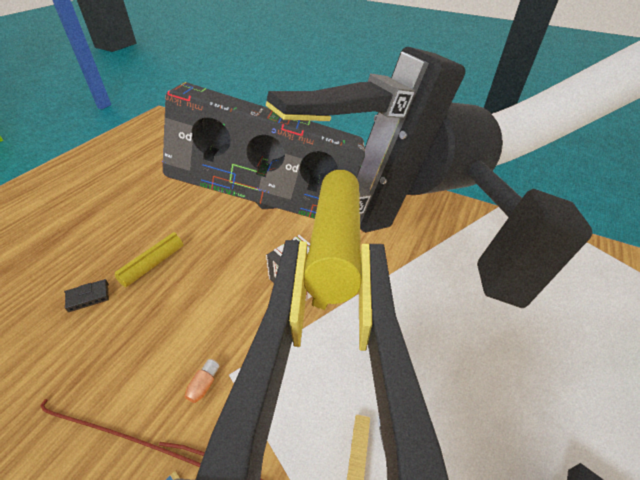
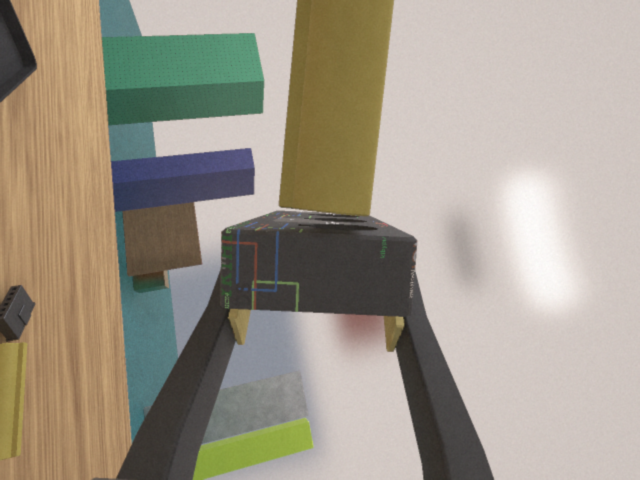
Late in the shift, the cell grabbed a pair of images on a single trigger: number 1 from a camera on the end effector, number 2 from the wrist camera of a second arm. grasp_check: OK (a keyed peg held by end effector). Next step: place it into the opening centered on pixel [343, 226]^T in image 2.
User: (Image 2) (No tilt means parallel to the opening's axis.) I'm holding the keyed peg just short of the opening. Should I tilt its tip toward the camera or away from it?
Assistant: Away from the camera.
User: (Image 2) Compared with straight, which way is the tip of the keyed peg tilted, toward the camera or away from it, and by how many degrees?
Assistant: Toward the camera, 2.2°
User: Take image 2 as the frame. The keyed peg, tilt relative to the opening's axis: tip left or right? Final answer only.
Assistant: left
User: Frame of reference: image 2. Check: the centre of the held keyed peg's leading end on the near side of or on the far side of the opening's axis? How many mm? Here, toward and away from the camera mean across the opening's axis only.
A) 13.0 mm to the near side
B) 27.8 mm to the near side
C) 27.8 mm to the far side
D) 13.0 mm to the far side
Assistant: A
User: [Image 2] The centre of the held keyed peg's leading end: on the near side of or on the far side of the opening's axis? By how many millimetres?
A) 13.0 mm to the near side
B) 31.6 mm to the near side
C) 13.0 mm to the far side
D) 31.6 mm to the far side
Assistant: A
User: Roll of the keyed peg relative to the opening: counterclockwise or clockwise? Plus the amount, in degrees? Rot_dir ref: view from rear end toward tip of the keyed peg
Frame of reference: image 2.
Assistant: clockwise, 5.1°
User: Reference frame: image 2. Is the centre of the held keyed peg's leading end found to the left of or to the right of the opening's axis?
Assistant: left
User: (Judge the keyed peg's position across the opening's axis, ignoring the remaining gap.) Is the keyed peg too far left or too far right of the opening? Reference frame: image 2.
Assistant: left
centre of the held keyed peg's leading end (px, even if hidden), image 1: (340, 187)
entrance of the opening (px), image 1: (318, 169)
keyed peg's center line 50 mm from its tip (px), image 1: (335, 237)
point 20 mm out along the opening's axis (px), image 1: (315, 187)
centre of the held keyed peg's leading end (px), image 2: (330, 212)
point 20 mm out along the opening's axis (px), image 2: (347, 153)
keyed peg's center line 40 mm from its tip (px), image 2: (348, 40)
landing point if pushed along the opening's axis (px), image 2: (329, 230)
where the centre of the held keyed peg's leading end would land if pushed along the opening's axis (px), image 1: (340, 183)
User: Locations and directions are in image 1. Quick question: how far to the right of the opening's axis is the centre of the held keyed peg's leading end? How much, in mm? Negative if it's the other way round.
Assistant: 11.8
